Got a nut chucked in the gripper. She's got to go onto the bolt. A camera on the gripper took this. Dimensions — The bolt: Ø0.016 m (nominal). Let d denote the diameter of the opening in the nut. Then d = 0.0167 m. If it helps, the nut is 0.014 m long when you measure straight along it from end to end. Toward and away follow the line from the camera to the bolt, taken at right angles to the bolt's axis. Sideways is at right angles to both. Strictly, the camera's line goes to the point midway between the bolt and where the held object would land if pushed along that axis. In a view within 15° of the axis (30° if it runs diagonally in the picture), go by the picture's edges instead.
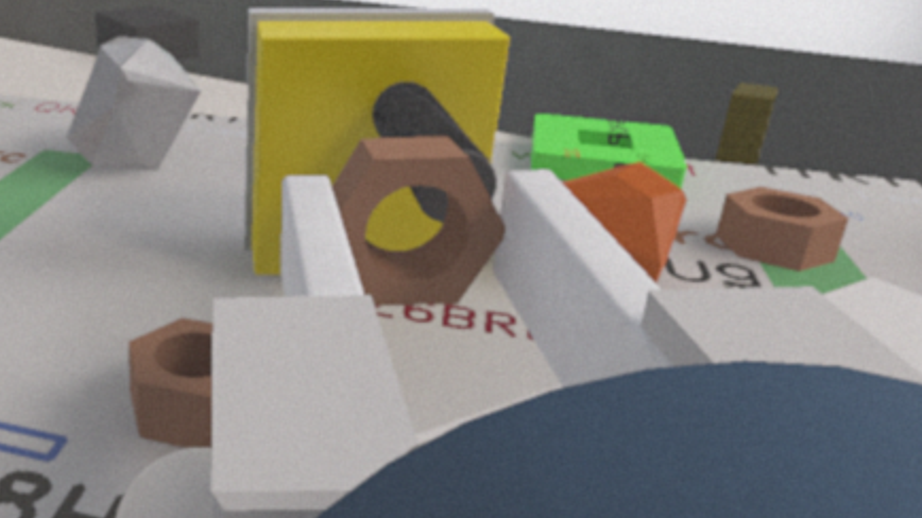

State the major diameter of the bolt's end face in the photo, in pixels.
78
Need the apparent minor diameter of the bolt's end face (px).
67
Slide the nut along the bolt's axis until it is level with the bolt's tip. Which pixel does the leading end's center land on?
(387, 181)
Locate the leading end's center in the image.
(400, 207)
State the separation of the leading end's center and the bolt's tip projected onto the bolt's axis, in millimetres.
13
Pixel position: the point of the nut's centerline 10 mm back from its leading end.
(412, 226)
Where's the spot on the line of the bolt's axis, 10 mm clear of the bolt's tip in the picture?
(471, 209)
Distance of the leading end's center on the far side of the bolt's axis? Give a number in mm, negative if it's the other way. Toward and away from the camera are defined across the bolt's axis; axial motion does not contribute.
-9
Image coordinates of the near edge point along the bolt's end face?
(439, 158)
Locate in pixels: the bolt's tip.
(457, 188)
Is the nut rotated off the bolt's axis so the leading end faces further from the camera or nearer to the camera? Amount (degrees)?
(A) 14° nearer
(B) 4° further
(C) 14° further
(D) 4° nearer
B
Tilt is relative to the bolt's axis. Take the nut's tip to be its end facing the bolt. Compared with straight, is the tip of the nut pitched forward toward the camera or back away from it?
The tip is pitched back away from the camera.
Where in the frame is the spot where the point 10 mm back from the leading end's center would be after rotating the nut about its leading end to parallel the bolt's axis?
(412, 230)
